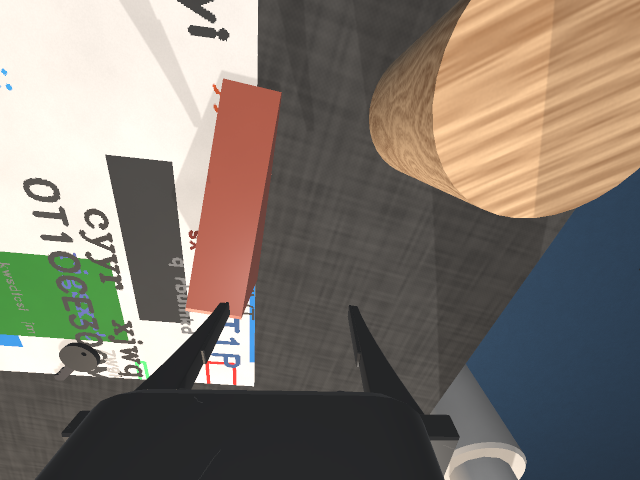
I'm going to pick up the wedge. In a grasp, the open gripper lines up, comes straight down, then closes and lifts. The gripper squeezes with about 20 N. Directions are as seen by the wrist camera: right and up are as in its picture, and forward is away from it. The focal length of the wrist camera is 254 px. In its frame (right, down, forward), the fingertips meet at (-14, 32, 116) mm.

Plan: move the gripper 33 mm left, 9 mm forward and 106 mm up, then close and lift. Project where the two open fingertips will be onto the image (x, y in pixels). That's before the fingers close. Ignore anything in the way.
(169, 87) and (280, 92)

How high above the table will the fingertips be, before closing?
10 mm

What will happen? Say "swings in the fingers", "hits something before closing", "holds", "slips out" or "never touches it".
never touches it
